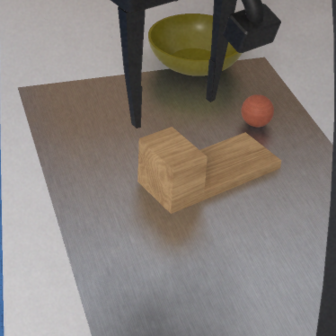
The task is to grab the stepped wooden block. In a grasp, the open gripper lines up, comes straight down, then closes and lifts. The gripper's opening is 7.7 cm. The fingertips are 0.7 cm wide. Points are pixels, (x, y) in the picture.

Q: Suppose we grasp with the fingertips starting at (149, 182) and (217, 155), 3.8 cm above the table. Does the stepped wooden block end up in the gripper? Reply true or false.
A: true
